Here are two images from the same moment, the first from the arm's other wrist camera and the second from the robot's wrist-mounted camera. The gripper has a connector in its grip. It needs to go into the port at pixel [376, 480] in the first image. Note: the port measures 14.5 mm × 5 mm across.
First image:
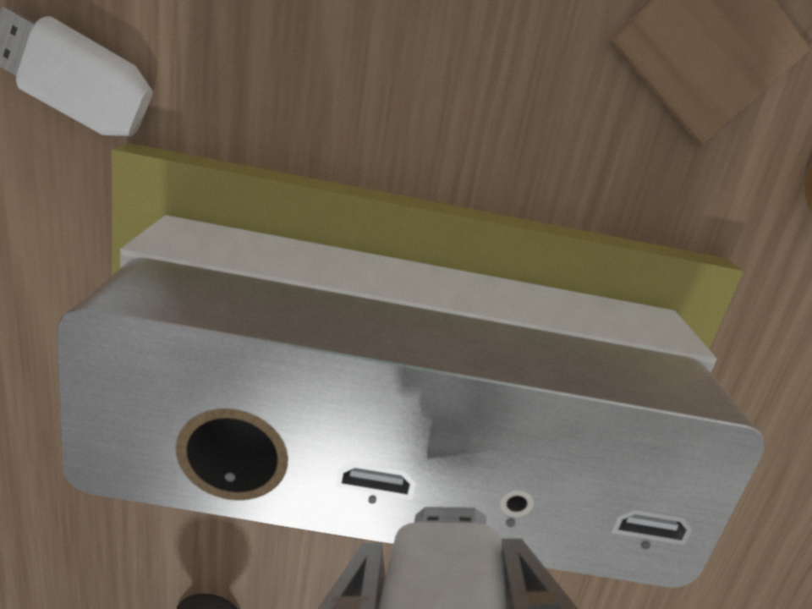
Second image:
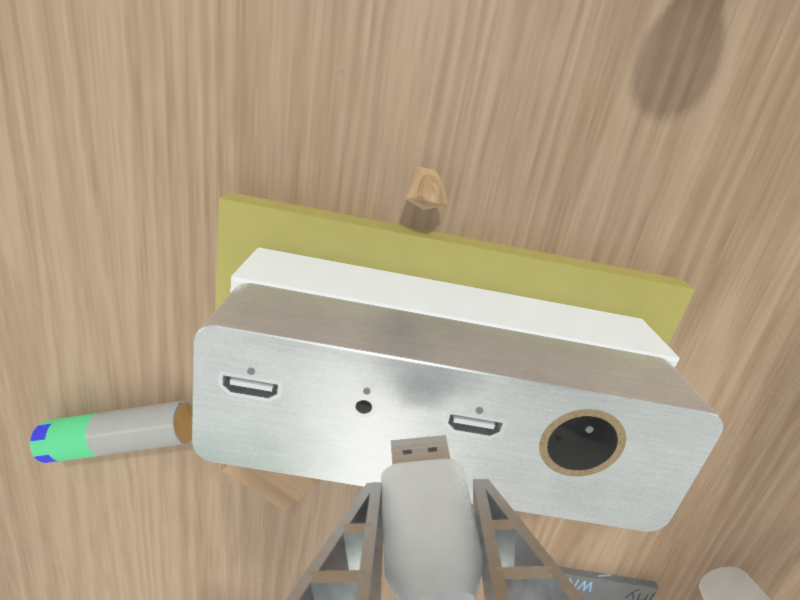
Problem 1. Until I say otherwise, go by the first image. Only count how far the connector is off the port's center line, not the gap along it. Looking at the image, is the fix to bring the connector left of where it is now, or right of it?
The fix is to bring it left.

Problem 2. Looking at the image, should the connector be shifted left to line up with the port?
Yes

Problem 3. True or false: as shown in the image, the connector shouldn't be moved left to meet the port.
False

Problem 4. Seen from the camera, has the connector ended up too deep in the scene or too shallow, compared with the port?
Too deep

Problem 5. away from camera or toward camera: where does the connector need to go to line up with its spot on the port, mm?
toward camera, 1.2 mm

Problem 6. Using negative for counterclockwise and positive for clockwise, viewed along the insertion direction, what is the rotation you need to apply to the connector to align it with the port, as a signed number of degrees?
+14°

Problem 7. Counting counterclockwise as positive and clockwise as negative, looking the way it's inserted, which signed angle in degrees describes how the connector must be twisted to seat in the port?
-14°

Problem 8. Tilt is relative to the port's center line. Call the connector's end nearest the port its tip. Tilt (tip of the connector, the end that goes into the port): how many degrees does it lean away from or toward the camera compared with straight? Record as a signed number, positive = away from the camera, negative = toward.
9°

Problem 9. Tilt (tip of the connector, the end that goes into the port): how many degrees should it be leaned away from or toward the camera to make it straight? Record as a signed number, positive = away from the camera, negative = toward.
-9°

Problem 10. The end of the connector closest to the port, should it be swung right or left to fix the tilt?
It should be swung left.
